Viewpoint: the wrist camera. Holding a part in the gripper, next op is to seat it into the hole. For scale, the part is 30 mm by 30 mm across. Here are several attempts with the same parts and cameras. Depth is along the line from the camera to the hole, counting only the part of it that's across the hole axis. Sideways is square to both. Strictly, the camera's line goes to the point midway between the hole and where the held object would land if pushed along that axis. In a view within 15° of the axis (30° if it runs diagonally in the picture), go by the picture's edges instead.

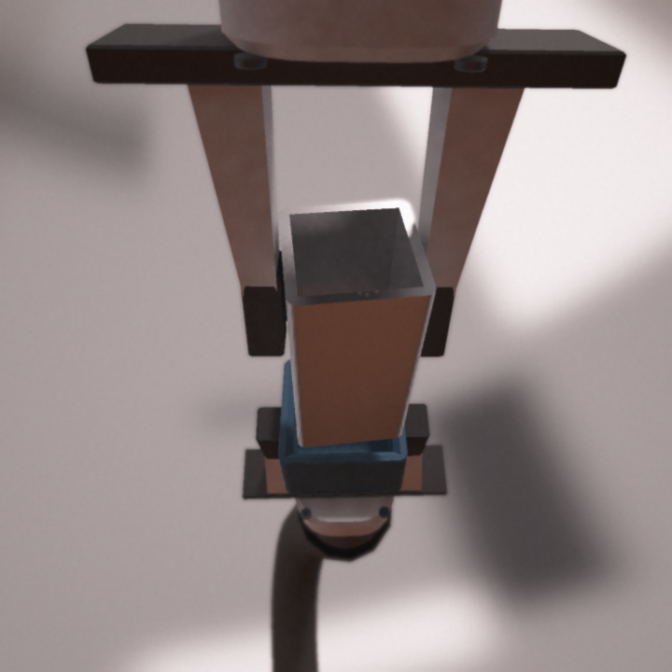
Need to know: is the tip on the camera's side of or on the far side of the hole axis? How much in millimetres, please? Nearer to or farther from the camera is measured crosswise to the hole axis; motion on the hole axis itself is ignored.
Camera's side, 4 mm

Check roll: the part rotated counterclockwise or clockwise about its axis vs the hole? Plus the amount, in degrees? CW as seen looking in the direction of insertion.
Counterclockwise, 6 degrees
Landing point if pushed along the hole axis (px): (344, 417)
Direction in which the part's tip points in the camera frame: [-0.02, 0.62, 0.78]

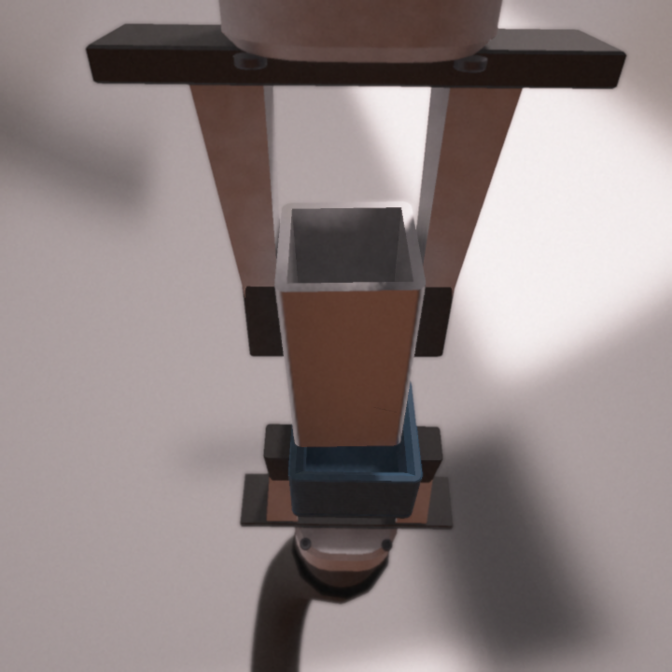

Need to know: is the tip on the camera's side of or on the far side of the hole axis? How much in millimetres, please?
0 mm

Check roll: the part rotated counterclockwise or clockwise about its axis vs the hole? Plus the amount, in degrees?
Counterclockwise, 1 degree
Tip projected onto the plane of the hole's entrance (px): (345, 423)
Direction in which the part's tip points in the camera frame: [0.01, 0.67, 0.75]

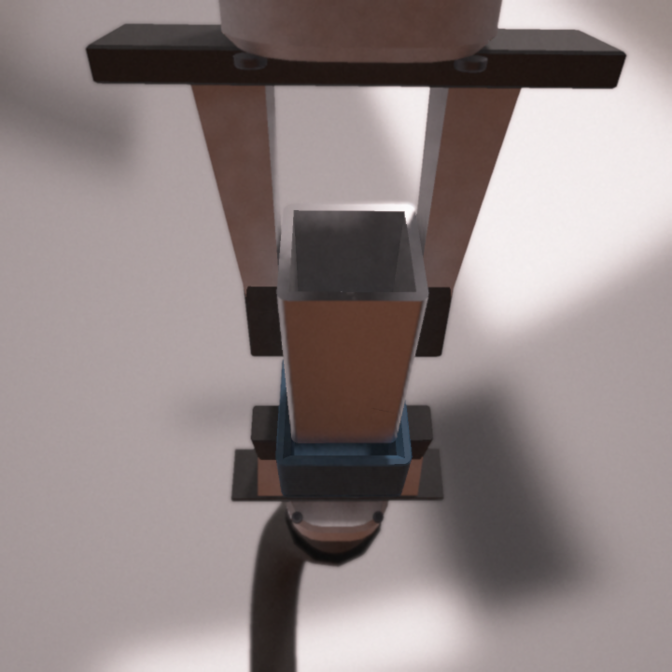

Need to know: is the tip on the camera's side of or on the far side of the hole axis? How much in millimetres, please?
0 mm

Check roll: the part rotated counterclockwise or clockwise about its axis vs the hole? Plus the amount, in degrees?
0 degrees
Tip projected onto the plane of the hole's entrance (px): (342, 405)
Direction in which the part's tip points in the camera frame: [-0.02, 0.62, 0.78]

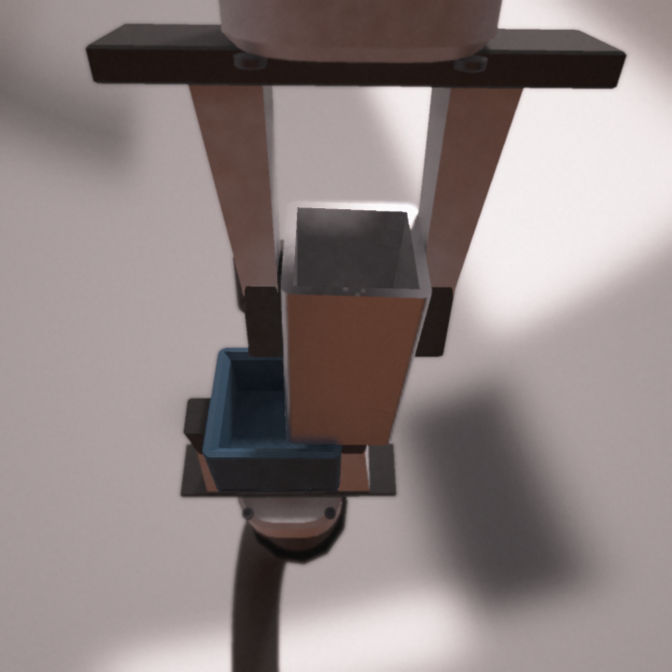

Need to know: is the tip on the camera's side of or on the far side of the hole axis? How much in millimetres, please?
Camera's side, 2 mm

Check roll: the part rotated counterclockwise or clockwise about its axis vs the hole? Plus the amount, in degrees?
0 degrees
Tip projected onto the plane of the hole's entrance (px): (338, 401)
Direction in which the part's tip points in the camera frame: [-0.05, 0.64, 0.76]

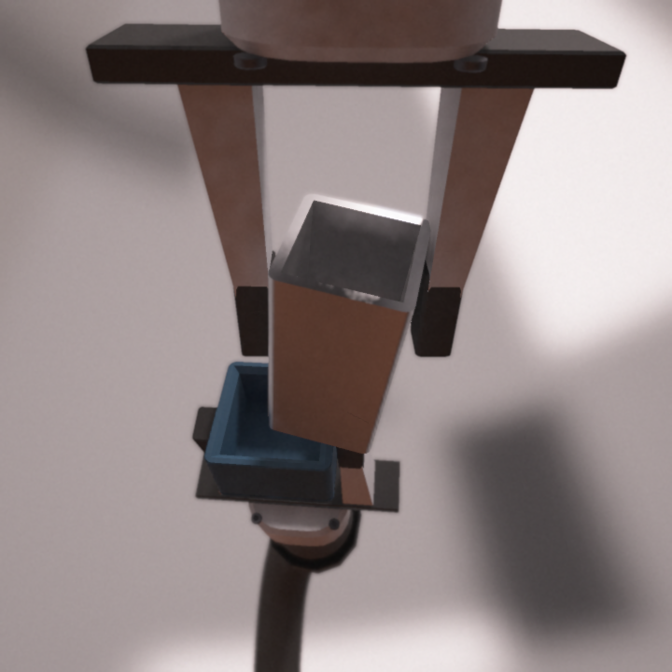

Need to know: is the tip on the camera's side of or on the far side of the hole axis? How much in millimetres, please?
Camera's side, 7 mm

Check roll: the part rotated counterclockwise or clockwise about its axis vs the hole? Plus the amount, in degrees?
Clockwise, 9 degrees
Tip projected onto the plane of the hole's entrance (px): (332, 421)
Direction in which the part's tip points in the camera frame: [-0.09, 0.63, 0.77]

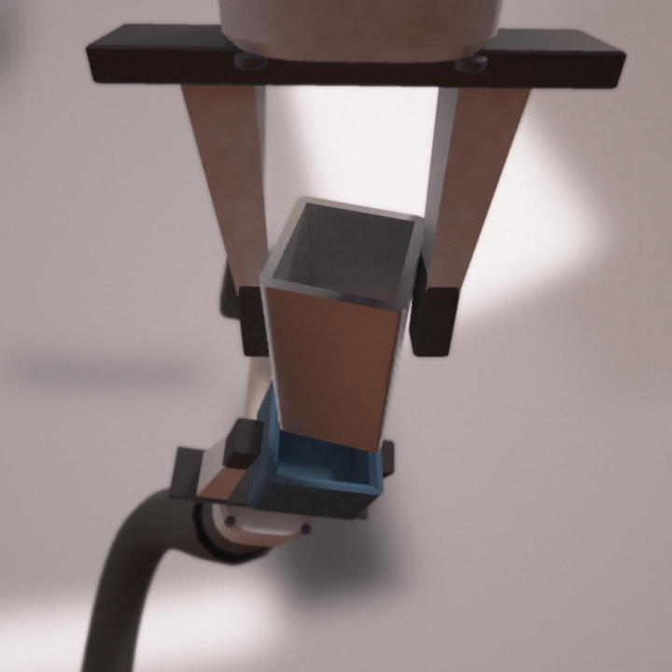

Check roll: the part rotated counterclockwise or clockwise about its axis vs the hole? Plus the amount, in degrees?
Clockwise, 15 degrees
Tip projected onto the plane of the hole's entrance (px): (317, 431)
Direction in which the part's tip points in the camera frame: [-0.02, 0.62, 0.78]

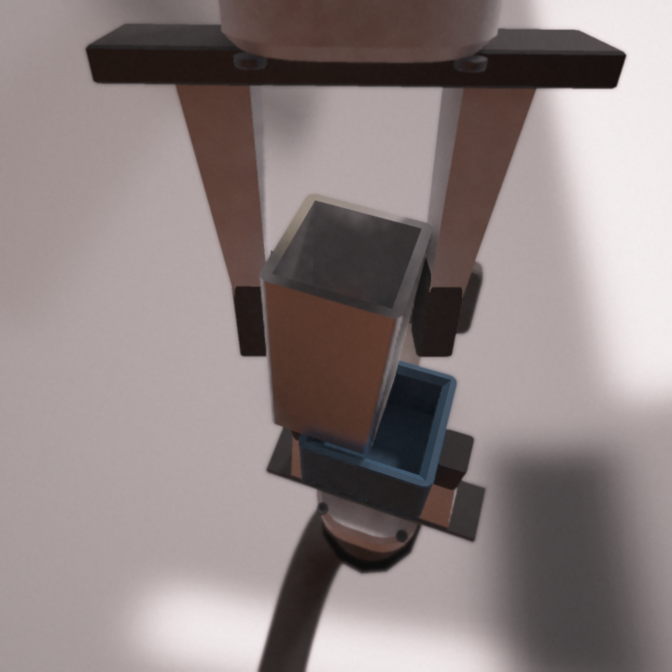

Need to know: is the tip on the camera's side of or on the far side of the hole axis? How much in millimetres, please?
Far side, 2 mm

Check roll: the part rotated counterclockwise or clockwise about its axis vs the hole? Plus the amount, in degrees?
0 degrees
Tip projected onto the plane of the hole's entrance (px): (335, 397)
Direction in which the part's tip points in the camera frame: [-0.06, 0.61, 0.79]
